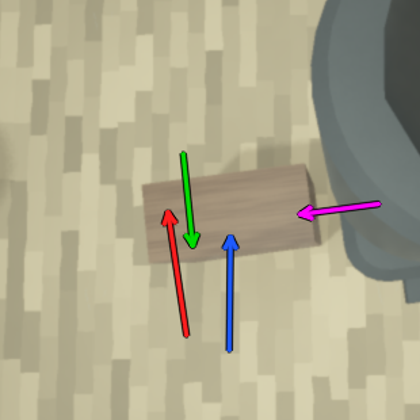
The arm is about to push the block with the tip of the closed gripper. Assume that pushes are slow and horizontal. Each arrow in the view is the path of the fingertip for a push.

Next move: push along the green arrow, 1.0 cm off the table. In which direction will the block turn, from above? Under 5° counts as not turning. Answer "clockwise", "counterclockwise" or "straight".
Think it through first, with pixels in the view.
The push goes from (183, 153) to (192, 245).
In the view, it goes mostly down.
The center of mass is at (243, 219). Projected to the push's height, it's at (251, 222).
The push's line passes left of the center of mass.
Pushing down, left of the center of mass, turns it counterclockwise.
Answer: counterclockwise
